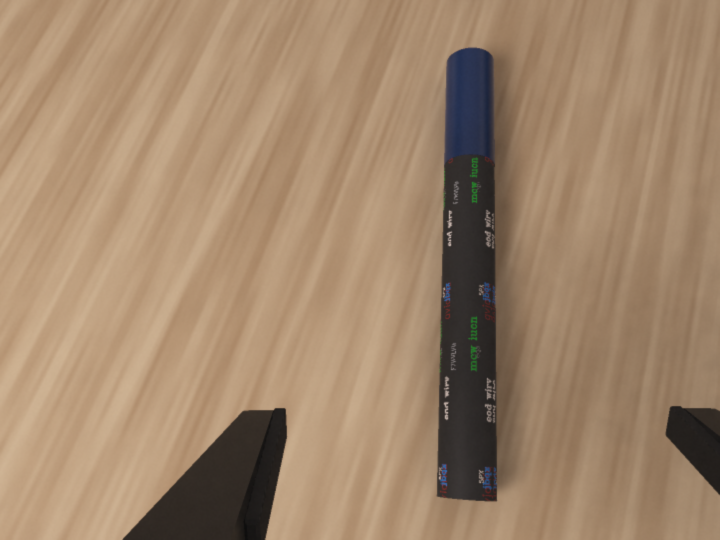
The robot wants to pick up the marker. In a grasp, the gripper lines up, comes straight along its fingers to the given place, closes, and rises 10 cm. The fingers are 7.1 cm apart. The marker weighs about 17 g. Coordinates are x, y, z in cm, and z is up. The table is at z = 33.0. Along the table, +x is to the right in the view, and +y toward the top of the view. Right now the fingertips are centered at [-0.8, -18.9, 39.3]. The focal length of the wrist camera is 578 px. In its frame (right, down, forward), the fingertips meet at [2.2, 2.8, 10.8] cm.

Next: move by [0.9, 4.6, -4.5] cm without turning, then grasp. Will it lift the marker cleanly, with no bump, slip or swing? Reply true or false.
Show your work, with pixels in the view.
Open fingertips: [344, 266] and [592, 264]
Their height above the table: 1.9 cm
Way in: clear.
Between the pads: nothing. They close 0.1 cm short of it.
Answer: false

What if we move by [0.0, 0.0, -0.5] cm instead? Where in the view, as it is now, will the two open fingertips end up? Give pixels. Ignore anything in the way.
[289, 423] and [653, 421]

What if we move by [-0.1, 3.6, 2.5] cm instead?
[271, 189] and [700, 187]
